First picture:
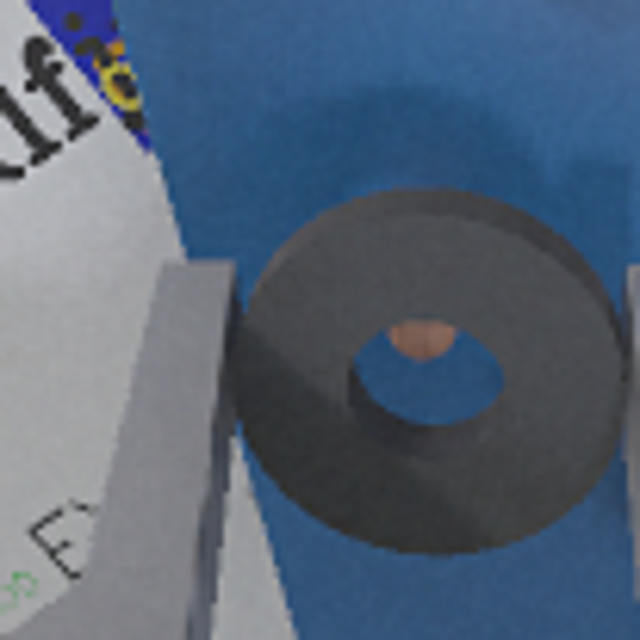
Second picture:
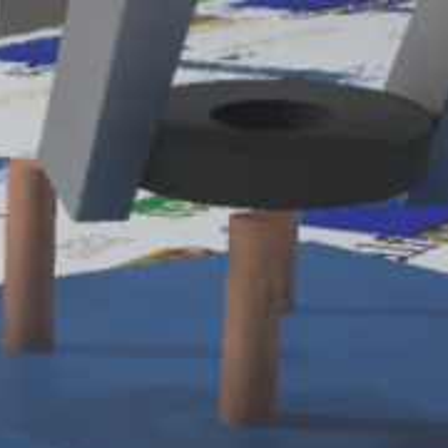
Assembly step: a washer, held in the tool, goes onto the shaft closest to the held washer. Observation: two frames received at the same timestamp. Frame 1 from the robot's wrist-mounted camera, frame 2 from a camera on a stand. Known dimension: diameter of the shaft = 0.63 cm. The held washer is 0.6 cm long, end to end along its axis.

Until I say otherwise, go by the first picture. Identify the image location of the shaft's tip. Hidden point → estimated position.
[422, 328]

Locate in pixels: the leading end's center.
[432, 358]

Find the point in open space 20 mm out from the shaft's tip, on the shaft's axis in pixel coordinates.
[415, 432]

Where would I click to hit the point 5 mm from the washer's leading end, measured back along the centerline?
[427, 387]

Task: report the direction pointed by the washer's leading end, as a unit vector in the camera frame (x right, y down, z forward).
[0.10, -0.36, 0.93]

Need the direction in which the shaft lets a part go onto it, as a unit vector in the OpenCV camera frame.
[0.04, -0.28, 0.96]

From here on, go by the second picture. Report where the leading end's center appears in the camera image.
[271, 167]

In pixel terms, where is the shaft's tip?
[258, 216]

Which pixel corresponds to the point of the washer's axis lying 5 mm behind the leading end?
[272, 122]

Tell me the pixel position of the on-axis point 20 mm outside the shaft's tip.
[268, 31]

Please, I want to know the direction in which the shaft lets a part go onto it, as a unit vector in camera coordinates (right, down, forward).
[-0.01, 0.94, 0.33]

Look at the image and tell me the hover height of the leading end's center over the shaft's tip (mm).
5 mm

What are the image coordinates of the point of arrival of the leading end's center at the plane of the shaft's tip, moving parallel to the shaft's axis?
[268, 216]

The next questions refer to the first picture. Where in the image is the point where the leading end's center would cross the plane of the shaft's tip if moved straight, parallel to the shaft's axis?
[433, 332]

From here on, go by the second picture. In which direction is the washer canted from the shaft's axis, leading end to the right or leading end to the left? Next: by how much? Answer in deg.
right, 1°

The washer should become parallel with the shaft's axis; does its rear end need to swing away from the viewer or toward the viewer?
away

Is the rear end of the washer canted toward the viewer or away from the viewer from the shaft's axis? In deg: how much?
toward, 6°
